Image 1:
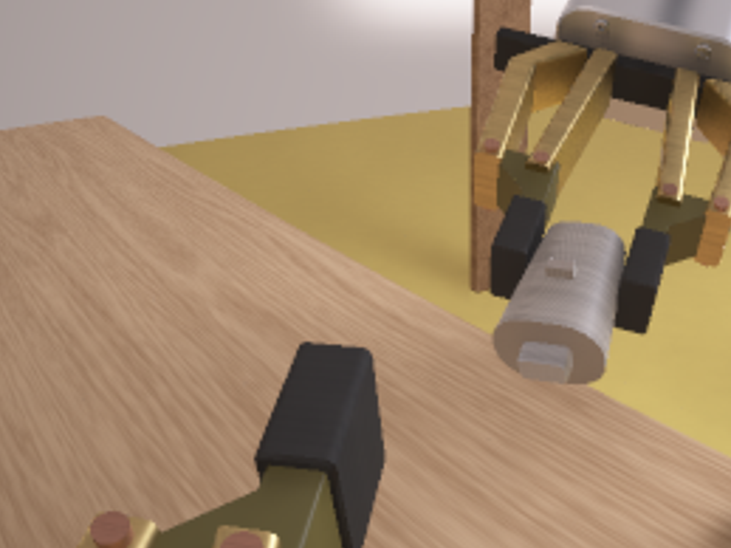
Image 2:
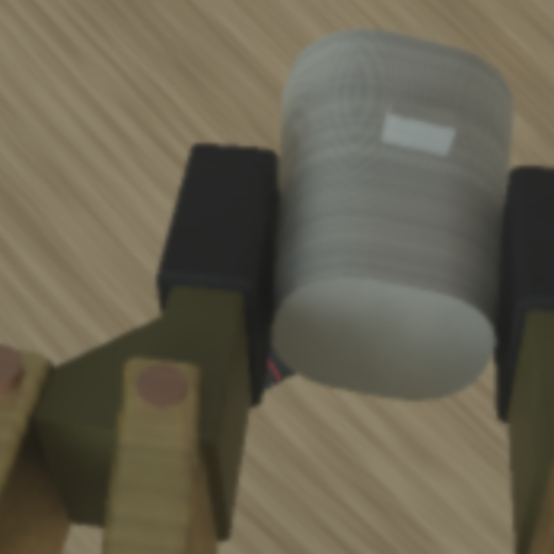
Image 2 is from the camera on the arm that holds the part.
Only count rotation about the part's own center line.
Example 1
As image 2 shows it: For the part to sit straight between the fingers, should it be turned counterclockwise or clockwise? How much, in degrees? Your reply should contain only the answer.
Counterclockwise, 12 deg
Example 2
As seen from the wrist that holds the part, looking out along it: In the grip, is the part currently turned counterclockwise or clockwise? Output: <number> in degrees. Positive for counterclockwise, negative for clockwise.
-12
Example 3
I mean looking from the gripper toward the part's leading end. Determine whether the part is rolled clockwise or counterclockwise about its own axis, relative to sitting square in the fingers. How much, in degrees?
Clockwise, 12 deg
